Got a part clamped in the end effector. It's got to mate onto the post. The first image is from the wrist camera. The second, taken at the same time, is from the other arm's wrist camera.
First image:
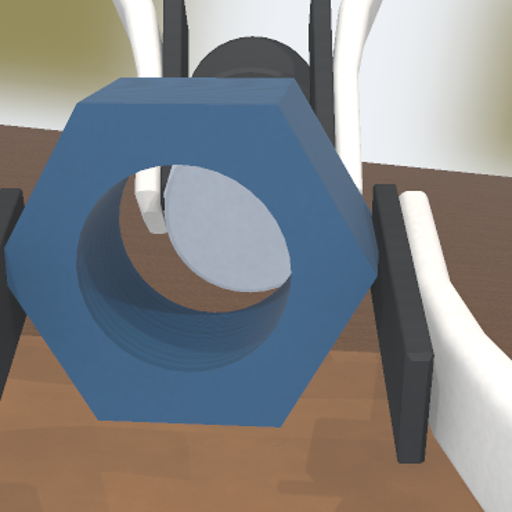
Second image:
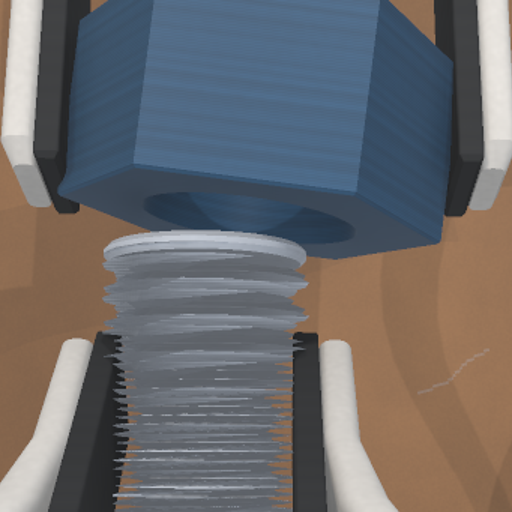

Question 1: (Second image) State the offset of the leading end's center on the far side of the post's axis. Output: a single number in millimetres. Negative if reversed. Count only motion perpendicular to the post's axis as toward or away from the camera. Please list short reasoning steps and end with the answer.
The second image: leading end at x=249, y=220, post at x=205, y=247
The first image: leading end at x=211, y=223, post at x=249, y=213
Let g be the gap along the axis, d the offset away from the second image's camera, and s the offset to the right in the second image
s ≈ 4.1 mm
In the second image it looks 2.7 mm out along the axis: 0.99 g - 0.17 d = 2.7
In the first image it looks 1.4 mm out along the axis: 0.25 g + 0.96 d + 0.1 s = 1.4
Solving: g = 2.8 mm, d = 0.3 mm
=> 0.3

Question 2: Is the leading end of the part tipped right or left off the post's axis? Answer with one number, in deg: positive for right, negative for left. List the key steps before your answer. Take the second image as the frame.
Leading end at x=249, y=220
10 mm back along its center line: x=262, y=117
If it were straight, that would be at x=249, y=116
The difference has a component of 12.5 px right
At about 10.42 px/mm, that's 12.5 / 10.42 = 1.2 mm
Its back end leans asin(1.2 / 10) = 7° that way, so its leading end points left
=> -7

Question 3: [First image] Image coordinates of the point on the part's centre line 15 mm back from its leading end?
x=186, y=265

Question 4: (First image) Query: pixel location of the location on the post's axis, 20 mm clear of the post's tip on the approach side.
x=247, y=266

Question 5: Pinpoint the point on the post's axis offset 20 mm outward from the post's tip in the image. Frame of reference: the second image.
x=206, y=39

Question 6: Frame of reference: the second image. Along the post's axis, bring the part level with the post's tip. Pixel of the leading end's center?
x=249, y=249

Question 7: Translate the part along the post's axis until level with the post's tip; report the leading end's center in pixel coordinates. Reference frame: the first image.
x=212, y=217

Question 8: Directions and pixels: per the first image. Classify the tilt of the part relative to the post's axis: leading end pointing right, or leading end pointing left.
Right

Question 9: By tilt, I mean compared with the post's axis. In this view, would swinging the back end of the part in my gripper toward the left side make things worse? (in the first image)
Yes
